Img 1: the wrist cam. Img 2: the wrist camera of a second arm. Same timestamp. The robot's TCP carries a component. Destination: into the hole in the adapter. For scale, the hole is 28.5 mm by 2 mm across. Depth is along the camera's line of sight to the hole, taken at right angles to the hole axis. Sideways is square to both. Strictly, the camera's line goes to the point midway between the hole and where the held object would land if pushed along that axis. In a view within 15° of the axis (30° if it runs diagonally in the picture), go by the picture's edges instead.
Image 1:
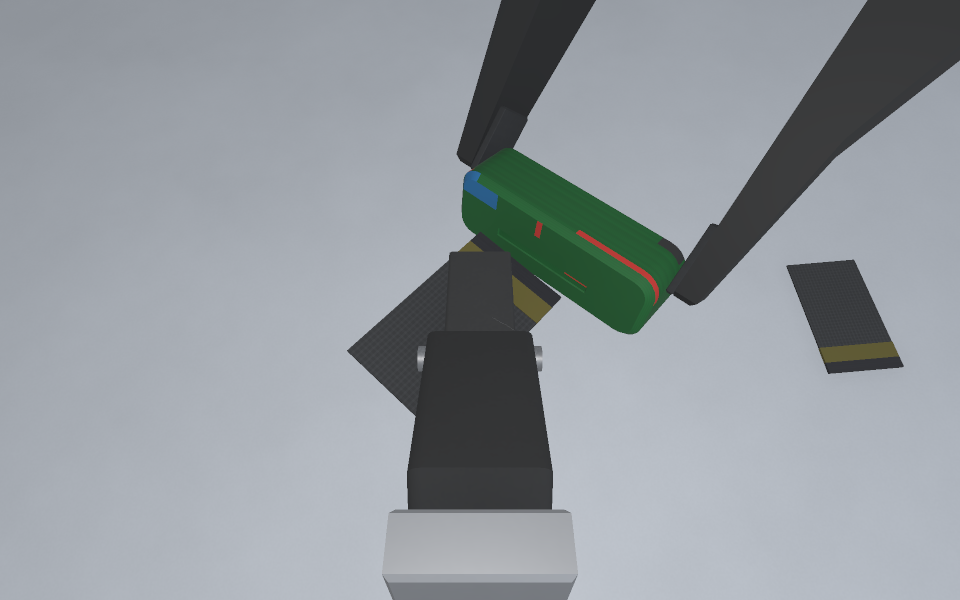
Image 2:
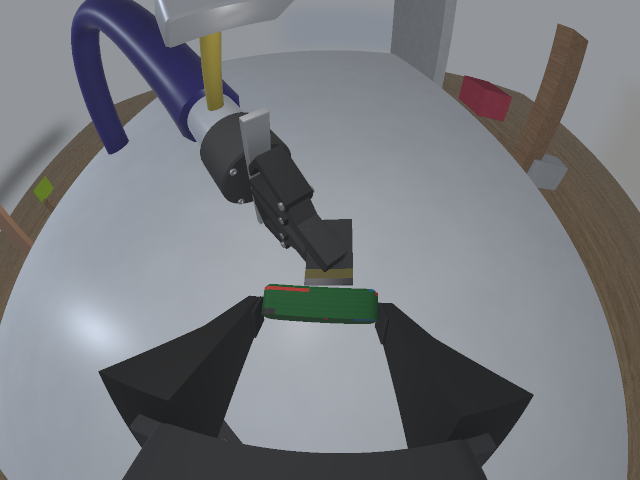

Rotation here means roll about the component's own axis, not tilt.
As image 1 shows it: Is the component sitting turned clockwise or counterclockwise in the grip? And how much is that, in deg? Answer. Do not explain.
14.3° clockwise

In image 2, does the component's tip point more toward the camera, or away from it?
Toward

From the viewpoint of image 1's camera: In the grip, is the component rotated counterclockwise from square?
No

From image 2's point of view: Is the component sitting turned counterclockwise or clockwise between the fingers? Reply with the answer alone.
Counterclockwise
